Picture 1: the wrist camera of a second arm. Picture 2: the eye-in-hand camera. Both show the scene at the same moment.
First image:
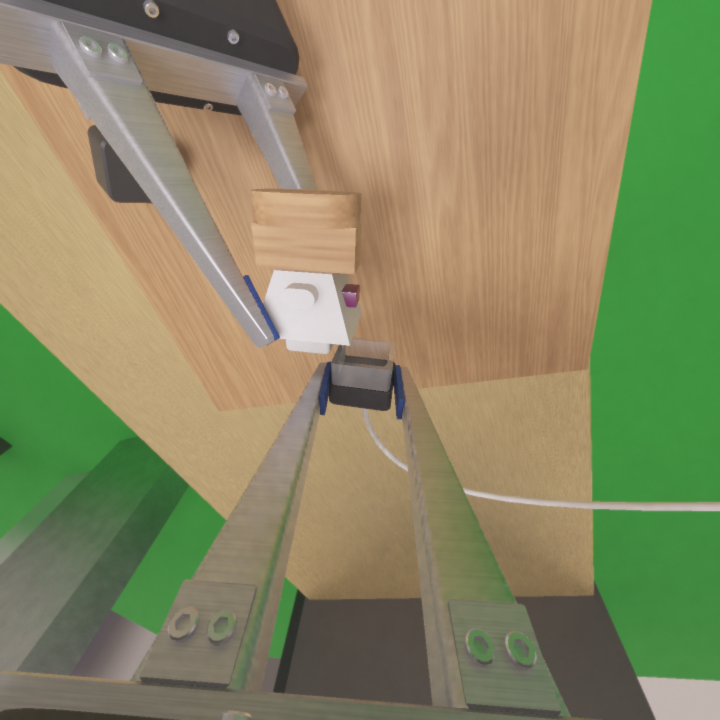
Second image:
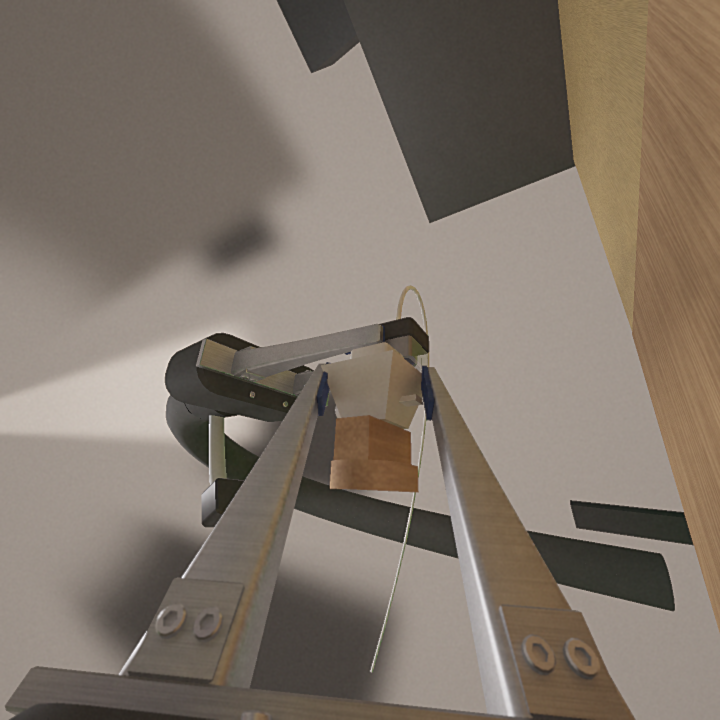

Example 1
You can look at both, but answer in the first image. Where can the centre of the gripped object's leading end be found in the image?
(313, 342)
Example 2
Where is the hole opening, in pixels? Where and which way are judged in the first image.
(365, 351)
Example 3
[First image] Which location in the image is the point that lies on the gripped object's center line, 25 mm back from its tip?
(311, 295)
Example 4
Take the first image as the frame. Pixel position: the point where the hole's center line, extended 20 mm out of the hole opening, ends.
(367, 315)
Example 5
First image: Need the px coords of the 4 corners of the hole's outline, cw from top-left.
(346, 338), (390, 343), (386, 367), (336, 361)
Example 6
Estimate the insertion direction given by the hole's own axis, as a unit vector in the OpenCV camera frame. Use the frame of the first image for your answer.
[-0.03, 0.85, 0.52]
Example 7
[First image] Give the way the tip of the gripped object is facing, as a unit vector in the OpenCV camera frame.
[-0.03, 0.86, 0.51]
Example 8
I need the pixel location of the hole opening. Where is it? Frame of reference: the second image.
(397, 367)
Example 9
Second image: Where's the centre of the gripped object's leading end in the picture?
(377, 353)
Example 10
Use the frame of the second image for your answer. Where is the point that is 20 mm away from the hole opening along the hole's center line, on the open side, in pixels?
(397, 399)
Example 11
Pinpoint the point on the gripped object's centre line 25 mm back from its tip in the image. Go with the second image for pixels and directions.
(377, 398)
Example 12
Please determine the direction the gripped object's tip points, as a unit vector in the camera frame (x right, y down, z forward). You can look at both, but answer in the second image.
[0.04, -0.92, 0.38]
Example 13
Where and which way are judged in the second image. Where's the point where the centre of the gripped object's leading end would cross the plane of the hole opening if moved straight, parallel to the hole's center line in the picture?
(377, 350)
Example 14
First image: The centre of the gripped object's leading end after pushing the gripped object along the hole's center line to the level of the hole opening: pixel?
(313, 345)
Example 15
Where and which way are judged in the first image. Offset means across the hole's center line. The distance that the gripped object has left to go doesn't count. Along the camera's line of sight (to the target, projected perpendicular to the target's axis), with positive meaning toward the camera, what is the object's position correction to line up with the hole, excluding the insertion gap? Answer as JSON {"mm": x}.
{"mm": 7}
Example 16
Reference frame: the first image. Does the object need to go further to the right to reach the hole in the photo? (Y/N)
Y
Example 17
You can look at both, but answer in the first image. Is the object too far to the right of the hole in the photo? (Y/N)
N
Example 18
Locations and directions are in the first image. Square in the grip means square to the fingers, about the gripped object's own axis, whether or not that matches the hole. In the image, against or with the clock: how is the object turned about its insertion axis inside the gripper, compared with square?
against the clock
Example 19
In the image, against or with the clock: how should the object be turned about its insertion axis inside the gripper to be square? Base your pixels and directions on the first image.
with the clock
